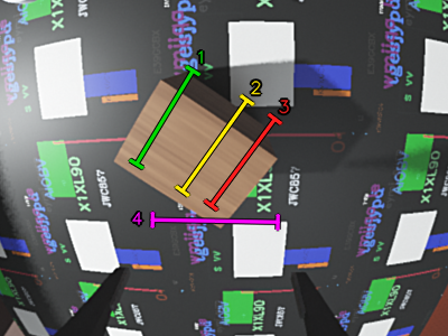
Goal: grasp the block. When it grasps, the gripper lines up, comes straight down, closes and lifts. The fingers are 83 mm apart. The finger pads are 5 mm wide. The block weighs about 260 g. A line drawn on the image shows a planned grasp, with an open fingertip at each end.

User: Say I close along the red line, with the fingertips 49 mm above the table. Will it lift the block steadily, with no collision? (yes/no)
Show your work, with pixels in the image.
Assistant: Open fingertips: [211, 205] and [274, 119]
Way in: clear.
The fingers overlap it by 40 mm from their tips.
Width at the pads: 58 mm
Once gripped, the pads press on it head-on.
Weight: about 260 g
Center of mass: [200, 139], 35 mm horizontally from the middle of where it's gripped
The pads can hold that.
Answer: yes
